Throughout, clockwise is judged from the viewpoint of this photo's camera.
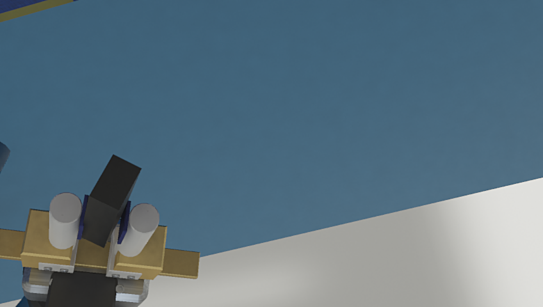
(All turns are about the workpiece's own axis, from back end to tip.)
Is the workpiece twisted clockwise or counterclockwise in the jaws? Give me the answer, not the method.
Clockwise
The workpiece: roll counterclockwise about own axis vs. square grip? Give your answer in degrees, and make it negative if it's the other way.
-19.4
